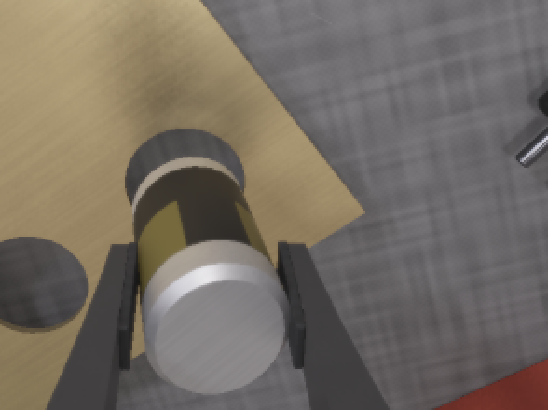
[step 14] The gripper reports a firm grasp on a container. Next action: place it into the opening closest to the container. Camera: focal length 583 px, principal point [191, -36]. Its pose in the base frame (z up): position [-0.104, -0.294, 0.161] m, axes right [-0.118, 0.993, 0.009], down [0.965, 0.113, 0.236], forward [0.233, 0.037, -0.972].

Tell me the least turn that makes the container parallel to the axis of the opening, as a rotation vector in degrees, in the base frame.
[8, 3, 0]

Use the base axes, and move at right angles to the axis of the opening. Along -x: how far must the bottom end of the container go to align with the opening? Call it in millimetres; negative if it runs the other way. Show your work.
Move right ≈ -0.6 mm, along [-0.12, 0.99, 0.00]
Move to the far side ≈ -1.0 mm, along [0.99, 0.12, 0.00]
x: -0.6 × -0.12 + -1.0 × 0.99 = -0.9 mm
=> 0.9

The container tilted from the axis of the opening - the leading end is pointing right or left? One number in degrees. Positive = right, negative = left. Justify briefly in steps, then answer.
Leading end at [187, 204]
30 mm back along its center line: [207, 284]
If it were straight, that would be at [187, 290]
The difference has a component of 20.0 px right
At about 4.51 px/mm, that's 20.0 / 4.51 = 4.4 mm
Its back end leans asin(4.4 / 30) = 8° that way, so its leading end points left
=> -8

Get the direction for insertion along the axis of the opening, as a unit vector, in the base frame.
[0.00, 0.00, -1.00]

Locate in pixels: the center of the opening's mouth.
[185, 182]

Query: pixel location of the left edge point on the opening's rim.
[124, 182]

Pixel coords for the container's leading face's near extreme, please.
[187, 160]

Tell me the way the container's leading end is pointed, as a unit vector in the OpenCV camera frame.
[-0.16, -0.19, 0.97]

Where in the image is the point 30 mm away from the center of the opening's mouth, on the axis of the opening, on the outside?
[184, 259]

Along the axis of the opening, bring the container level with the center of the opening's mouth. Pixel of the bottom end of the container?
[187, 185]
